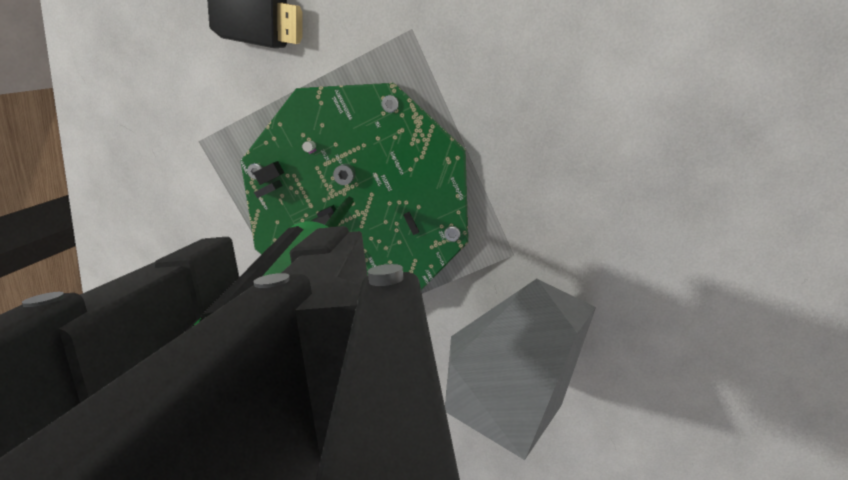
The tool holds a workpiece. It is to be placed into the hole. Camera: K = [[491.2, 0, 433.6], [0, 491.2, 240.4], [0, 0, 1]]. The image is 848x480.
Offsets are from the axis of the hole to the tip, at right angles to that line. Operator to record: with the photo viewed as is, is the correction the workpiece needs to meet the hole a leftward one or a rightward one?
Leftward
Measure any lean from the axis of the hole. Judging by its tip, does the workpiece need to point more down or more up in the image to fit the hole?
down
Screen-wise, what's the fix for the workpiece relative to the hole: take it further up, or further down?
Take it further up on the screen.
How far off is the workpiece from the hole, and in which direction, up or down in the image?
8.5 mm down
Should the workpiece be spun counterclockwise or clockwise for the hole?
Counterclockwise
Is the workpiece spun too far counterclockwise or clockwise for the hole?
Clockwise
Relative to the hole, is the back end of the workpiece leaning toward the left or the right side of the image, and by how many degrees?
Toward the right side, 2.2 degrees
